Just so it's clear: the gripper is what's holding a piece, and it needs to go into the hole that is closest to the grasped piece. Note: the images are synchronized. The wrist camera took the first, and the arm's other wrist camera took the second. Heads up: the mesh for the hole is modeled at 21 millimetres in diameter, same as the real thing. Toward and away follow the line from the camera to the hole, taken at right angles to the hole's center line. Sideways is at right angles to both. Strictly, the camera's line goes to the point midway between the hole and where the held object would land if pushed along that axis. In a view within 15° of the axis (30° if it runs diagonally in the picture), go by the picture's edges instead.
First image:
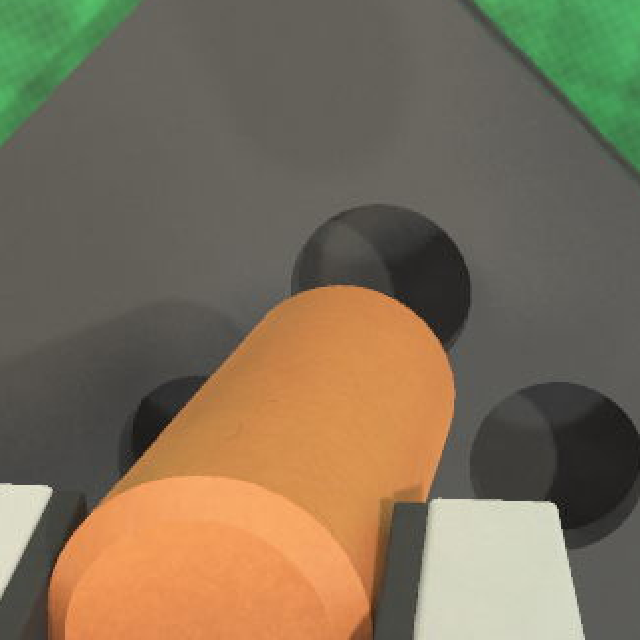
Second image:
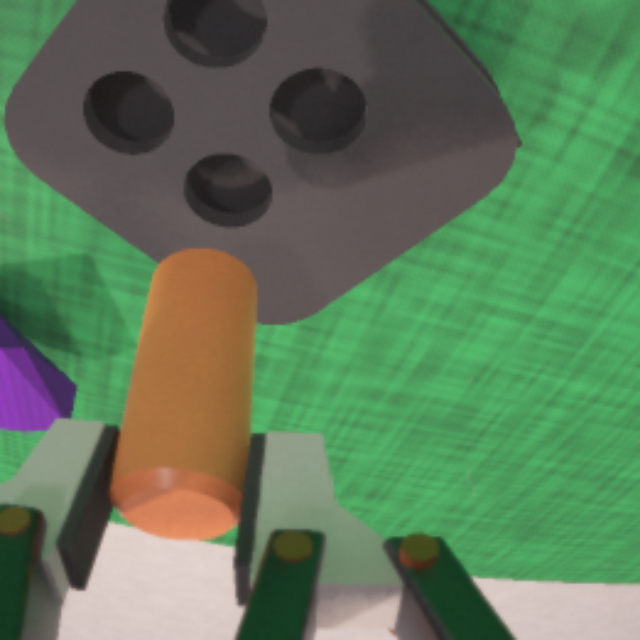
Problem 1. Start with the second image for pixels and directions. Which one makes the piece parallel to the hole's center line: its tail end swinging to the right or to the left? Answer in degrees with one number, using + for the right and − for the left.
-3
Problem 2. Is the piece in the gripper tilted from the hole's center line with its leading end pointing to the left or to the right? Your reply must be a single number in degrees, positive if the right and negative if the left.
-3
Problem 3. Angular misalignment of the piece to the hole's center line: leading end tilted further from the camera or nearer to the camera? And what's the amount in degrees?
Further, 1 degree
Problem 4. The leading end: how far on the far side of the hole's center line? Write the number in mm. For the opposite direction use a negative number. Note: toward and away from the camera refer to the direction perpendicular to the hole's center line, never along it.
-0.6
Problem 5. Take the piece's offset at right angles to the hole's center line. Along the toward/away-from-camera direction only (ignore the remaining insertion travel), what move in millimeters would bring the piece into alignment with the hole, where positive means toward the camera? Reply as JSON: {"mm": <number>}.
{"mm": -0.6}
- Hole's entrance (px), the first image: x=380, y=292
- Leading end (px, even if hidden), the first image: x=348, y=386
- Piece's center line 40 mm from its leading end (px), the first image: x=241, y=574
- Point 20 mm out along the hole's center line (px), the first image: x=359, y=341
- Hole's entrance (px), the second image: x=227, y=192
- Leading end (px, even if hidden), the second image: x=205, y=282
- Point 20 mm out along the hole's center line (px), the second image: x=216, y=246
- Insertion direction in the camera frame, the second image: [0.03, -0.68, 0.73]
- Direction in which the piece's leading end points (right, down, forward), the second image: [-0.02, -0.68, 0.74]
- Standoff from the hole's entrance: 32.1 mm
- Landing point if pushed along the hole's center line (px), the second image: x=225, y=189
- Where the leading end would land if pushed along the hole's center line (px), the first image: x=385, y=299
